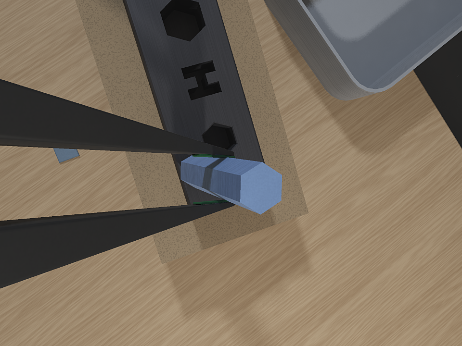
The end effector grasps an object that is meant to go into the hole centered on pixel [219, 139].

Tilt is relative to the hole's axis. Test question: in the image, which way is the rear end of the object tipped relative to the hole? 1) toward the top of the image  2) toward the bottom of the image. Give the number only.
2
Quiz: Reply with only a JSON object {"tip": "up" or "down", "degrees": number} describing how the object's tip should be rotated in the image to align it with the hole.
{"tip": "down", "degrees": 2}
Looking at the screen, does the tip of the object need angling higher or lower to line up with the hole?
Lower
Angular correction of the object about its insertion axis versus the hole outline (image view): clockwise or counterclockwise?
counterclockwise
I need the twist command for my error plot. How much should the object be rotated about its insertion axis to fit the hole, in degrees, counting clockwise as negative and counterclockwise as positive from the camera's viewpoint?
18°
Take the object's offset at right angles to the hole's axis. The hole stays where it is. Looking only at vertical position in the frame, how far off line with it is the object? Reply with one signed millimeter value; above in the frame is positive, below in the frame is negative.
-17.9 mm
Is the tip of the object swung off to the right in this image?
No.
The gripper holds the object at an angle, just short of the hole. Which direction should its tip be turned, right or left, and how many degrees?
Right, 12 degrees
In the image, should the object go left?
No
